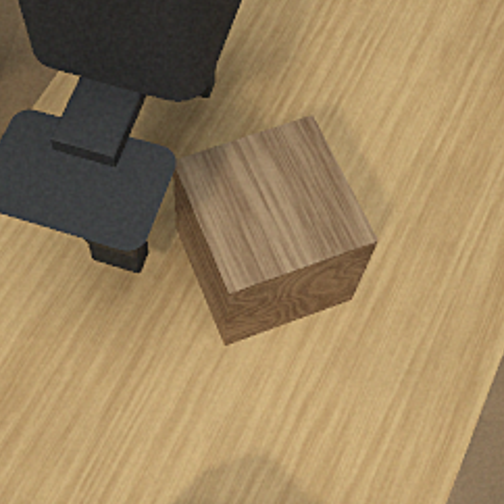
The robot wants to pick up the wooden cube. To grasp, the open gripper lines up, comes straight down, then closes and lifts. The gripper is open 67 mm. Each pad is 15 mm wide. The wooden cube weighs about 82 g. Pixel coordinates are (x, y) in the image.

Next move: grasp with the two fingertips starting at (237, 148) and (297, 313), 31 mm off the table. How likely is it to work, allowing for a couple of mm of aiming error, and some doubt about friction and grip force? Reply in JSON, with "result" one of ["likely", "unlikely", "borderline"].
{"result": "likely"}
